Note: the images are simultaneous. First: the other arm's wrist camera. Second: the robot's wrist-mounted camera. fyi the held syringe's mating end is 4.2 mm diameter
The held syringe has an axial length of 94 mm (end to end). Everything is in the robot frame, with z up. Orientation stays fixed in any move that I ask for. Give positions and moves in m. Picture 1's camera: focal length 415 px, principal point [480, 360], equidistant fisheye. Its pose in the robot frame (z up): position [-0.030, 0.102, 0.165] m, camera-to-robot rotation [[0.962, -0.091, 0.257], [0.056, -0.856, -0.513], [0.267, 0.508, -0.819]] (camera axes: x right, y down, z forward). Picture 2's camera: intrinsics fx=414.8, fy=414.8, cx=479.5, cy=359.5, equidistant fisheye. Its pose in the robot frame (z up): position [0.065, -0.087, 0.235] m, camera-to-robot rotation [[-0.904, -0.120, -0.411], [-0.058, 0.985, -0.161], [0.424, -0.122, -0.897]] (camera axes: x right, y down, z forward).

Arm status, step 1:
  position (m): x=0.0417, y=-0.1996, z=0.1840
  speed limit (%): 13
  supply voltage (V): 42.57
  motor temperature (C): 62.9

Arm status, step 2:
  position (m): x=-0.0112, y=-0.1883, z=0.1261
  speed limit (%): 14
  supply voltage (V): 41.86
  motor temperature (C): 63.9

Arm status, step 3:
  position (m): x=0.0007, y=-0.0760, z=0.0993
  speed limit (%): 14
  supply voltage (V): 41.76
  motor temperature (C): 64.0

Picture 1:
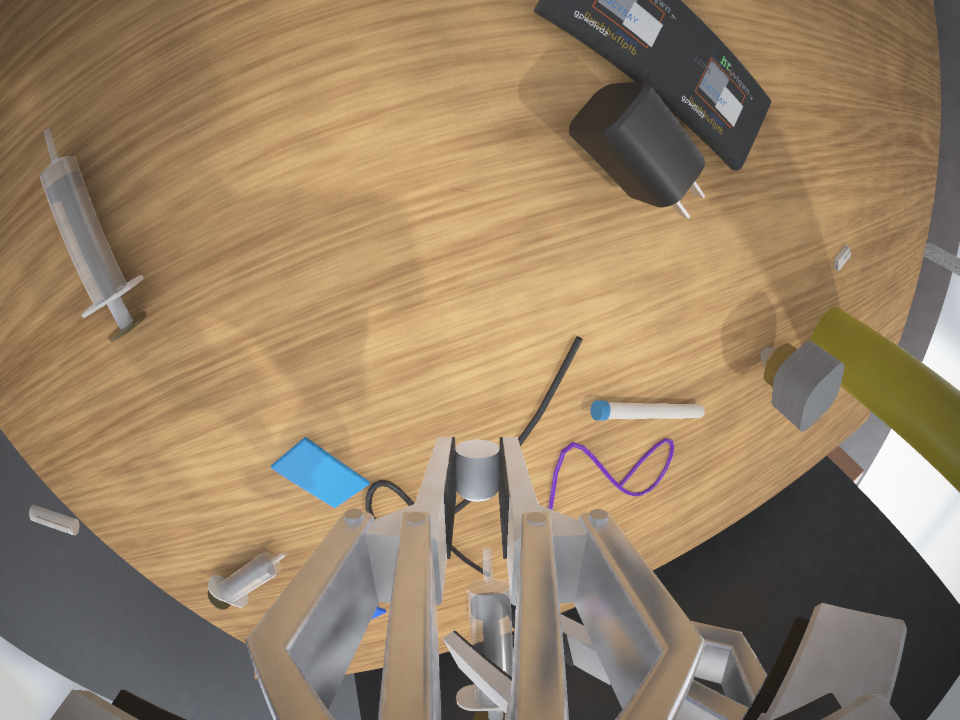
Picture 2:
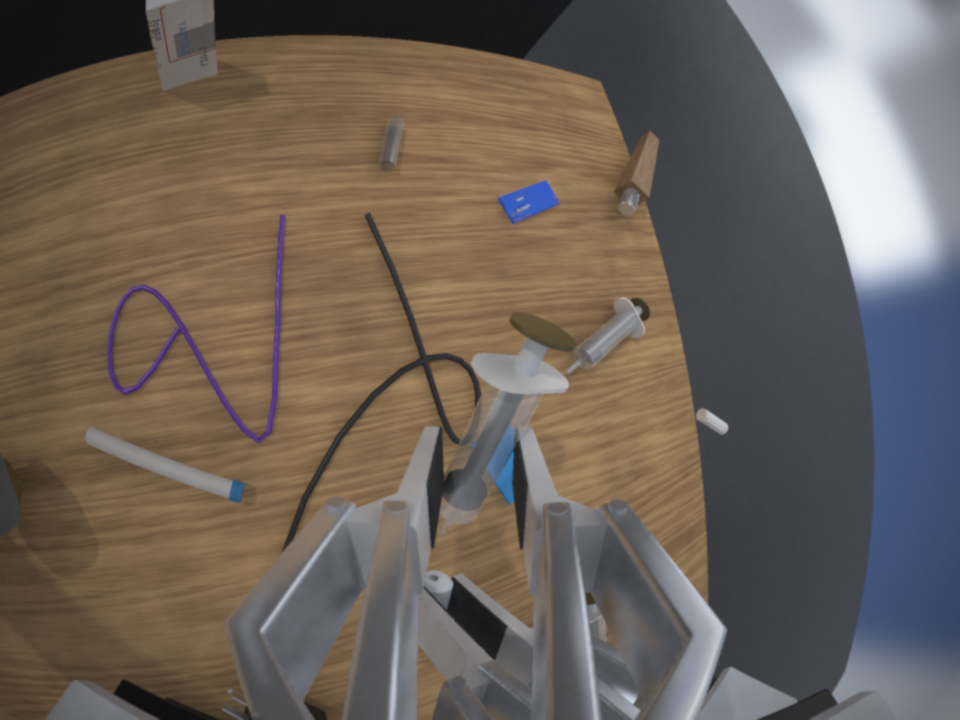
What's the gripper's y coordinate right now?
-0.0760
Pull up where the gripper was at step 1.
x=0.0417, y=-0.1996, z=0.1840
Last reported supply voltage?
41.76 V
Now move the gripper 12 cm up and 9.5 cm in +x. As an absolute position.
x=0.0957, y=-0.0760, z=0.2193
